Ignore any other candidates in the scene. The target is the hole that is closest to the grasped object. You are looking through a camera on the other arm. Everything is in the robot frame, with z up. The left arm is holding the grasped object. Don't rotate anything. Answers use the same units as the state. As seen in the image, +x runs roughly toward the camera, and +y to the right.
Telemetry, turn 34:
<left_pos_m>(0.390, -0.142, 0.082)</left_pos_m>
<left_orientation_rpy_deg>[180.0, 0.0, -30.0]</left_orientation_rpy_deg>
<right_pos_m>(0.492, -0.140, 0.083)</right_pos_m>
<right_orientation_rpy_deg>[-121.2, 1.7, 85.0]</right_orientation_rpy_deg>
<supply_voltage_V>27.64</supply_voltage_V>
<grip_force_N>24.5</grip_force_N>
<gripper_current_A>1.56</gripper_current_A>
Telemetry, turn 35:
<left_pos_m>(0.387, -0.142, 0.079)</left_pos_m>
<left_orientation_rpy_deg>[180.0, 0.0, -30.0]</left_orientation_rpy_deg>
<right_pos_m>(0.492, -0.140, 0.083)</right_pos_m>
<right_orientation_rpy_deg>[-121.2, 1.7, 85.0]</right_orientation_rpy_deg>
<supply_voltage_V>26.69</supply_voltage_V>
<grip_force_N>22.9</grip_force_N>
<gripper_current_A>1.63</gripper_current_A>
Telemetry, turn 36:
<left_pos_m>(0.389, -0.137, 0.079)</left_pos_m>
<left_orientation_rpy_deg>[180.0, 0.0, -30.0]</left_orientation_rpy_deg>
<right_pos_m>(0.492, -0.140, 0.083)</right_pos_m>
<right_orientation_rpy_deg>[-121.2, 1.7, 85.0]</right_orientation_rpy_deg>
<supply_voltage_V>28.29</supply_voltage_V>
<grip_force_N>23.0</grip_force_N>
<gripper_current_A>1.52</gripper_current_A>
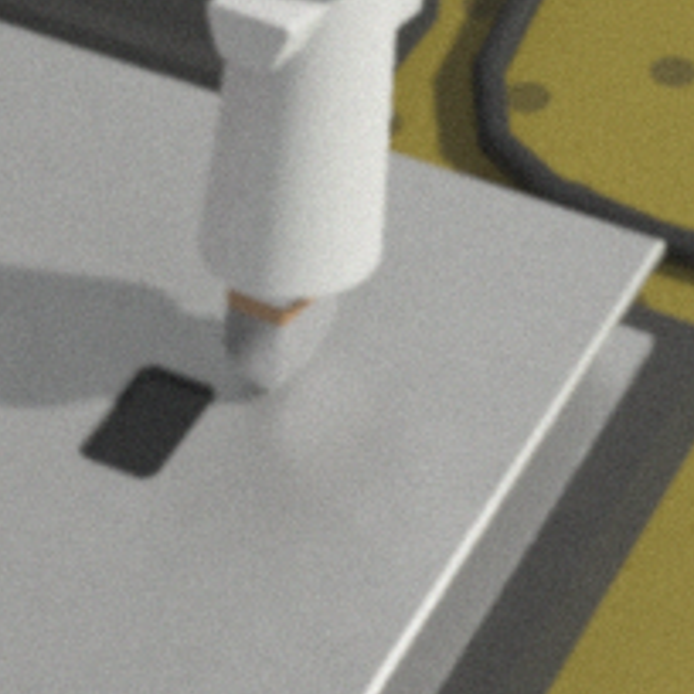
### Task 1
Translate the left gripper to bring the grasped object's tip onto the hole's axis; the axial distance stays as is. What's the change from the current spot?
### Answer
(0.005, -0.011, 0.000)

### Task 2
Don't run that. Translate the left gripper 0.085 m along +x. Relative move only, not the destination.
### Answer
(0.085, 0.000, 0.000)
